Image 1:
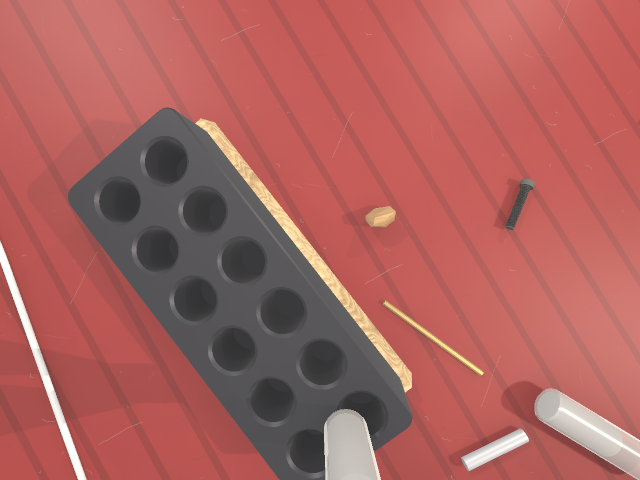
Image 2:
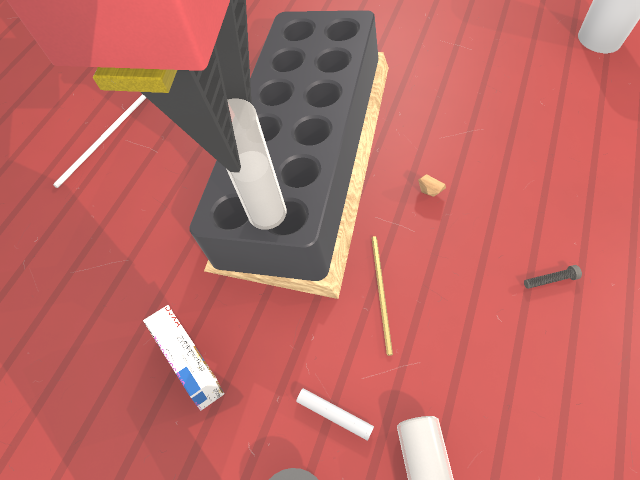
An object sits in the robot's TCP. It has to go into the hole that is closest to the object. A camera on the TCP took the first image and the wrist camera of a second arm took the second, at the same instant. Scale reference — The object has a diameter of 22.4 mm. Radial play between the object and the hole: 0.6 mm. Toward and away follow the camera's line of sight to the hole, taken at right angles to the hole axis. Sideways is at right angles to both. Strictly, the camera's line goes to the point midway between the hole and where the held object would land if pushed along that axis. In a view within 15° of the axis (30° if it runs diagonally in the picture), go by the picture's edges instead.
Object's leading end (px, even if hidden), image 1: (345, 429)
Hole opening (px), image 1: (362, 416)
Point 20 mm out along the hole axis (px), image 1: (363, 438)
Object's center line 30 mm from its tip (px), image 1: (351, 469)
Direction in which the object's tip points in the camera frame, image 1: [-0.01, -0.04, 1.00]
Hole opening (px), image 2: (285, 216)
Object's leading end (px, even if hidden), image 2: (267, 213)
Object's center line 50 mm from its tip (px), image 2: (247, 161)
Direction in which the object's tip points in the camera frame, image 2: [0.11, 0.48, 0.87]
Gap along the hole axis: 1.1 mm
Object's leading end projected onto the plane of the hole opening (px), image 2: (268, 214)
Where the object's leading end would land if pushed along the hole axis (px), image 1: (345, 428)
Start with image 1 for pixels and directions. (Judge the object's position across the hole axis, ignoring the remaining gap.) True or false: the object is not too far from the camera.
False
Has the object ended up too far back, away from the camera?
Yes
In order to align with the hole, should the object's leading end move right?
Yes
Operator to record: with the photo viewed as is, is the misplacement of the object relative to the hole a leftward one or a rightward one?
Leftward
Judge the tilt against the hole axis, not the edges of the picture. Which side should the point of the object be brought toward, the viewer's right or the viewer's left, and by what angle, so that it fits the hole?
The viewer's right, 6°
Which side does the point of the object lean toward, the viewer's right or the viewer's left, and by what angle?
The viewer's left, 6°
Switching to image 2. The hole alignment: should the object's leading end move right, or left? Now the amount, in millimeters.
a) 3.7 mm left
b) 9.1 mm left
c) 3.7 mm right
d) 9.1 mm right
d
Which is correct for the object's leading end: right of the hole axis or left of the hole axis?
Left
